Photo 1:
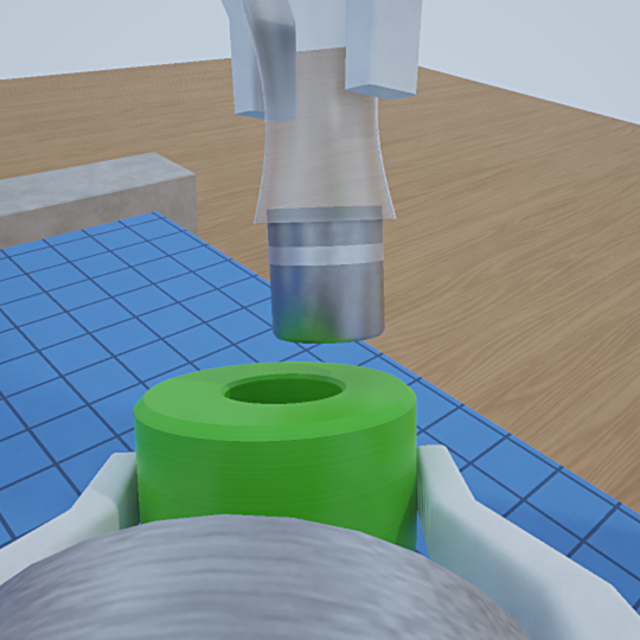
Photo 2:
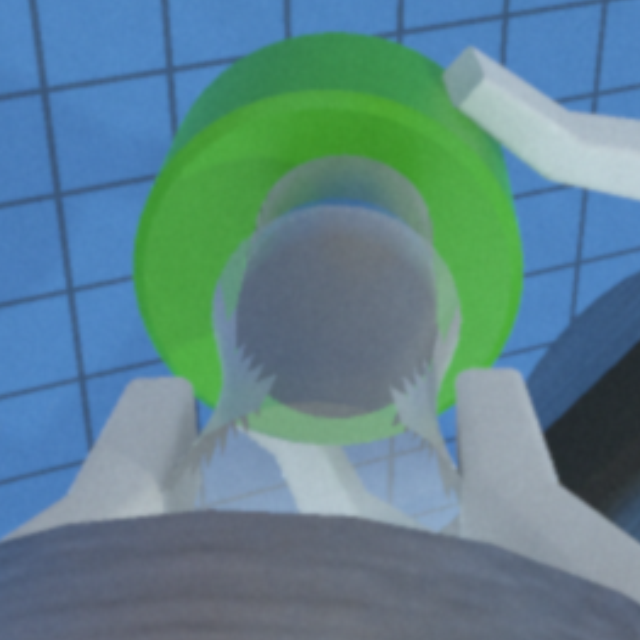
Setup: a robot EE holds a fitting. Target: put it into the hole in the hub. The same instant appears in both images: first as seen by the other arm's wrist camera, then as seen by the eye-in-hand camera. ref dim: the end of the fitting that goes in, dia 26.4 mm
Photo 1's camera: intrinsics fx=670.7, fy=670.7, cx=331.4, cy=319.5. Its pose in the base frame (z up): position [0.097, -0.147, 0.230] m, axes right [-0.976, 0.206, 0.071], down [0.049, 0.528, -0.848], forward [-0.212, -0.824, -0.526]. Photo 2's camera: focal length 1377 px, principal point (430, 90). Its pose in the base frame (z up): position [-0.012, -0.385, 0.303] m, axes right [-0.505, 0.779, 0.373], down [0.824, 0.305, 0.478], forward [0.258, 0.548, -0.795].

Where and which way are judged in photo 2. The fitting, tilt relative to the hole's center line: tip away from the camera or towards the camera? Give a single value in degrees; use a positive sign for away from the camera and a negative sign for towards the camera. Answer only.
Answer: -1
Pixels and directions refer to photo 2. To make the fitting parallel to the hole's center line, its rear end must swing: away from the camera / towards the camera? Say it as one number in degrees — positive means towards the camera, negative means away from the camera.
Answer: 1
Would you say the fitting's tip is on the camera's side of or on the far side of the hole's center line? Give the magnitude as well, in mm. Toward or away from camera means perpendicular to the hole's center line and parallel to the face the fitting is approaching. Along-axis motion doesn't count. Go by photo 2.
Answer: 12.3 mm to the camera's side
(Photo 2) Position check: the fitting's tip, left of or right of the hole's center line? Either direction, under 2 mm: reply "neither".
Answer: neither
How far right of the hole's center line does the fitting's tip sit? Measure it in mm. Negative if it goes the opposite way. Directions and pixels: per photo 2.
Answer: 0.9
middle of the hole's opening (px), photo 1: (283, 387)
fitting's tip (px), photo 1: (328, 333)
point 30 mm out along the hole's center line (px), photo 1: (279, 255)
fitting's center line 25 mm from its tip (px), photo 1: (325, 226)
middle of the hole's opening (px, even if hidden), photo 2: (334, 275)
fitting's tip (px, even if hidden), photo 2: (344, 233)
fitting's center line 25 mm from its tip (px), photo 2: (337, 314)
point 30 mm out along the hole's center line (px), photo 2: (324, 369)
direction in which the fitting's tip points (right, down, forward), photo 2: [-0.02, -0.33, 0.94]
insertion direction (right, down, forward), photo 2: [-0.02, -0.31, 0.95]
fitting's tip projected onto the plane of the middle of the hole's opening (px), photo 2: (347, 204)
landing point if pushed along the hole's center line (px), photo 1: (329, 380)
